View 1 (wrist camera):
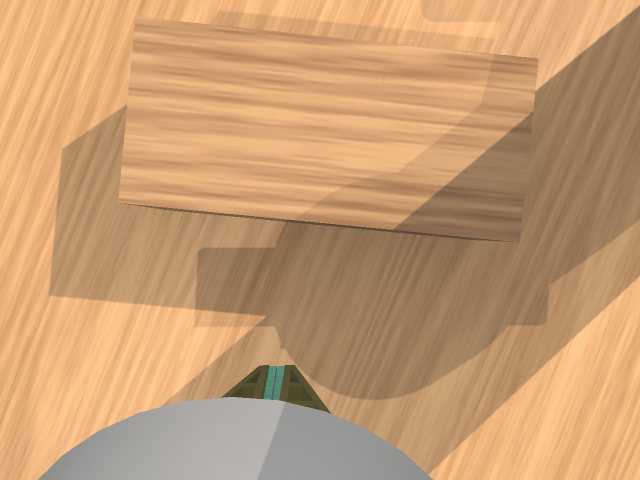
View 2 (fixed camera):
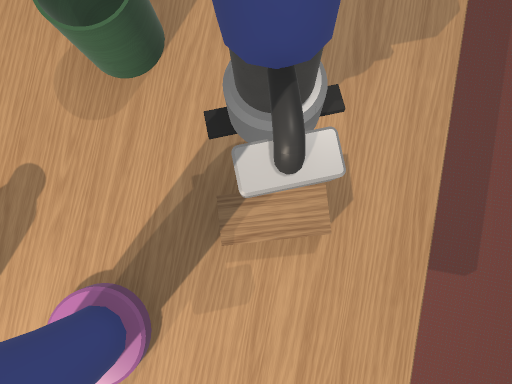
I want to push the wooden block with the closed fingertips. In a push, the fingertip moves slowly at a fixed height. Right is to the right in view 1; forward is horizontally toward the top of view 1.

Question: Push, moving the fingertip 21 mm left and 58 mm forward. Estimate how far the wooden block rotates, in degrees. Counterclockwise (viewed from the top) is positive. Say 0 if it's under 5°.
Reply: -17

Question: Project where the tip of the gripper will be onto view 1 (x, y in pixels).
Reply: (201, 165)

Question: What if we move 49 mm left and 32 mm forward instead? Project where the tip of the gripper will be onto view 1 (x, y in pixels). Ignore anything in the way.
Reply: (100, 260)
